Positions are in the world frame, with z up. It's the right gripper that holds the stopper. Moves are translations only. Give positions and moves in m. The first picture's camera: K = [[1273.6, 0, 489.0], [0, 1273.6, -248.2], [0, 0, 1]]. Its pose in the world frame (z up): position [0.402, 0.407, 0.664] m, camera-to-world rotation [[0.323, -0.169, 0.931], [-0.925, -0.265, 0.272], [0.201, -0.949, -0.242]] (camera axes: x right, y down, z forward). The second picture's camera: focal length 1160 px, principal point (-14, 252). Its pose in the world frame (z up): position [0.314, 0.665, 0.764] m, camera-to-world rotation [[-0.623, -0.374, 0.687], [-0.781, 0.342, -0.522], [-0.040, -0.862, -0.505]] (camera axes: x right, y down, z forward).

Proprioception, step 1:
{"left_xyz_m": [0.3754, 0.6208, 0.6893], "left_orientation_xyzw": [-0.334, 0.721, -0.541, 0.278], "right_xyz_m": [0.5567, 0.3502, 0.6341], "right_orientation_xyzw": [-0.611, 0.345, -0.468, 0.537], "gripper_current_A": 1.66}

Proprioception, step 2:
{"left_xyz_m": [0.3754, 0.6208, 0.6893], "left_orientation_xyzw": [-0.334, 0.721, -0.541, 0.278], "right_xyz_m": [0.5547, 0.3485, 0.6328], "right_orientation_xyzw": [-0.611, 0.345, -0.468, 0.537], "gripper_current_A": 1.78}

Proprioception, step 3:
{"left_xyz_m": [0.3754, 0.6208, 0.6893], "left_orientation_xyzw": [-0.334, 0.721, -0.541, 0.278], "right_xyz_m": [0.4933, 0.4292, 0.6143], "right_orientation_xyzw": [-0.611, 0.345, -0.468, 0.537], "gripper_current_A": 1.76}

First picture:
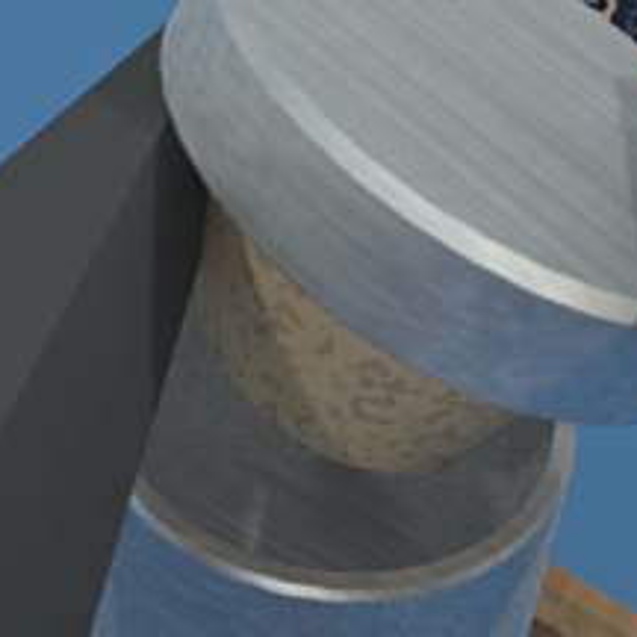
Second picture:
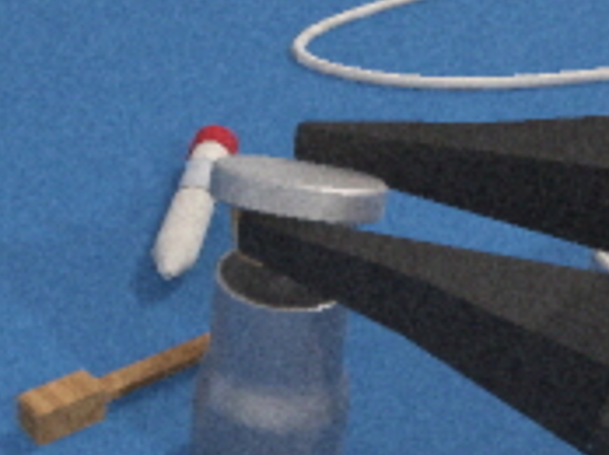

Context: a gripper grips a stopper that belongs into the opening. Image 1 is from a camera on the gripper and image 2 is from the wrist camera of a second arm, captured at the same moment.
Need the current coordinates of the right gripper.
[0.4933, 0.4292, 0.6143]

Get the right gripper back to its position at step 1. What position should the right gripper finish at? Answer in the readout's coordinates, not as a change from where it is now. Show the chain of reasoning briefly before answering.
Now at [0.4933, 0.4292, 0.6143]
Move by [0.0634, -0.0790, 0.0198]
x: 0.4933 + 0.0634 = 0.5567
y: 0.4292 - 0.0790 = 0.3502
z: 0.6143 + 0.0198 = 0.6341
=> [0.5567, 0.3502, 0.6341]

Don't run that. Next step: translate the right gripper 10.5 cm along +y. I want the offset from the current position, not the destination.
[0.0000, 0.1050, 0.0000]

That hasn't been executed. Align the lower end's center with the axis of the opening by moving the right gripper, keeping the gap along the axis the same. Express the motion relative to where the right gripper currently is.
[-0.0002, -0.0003, 0.0000]
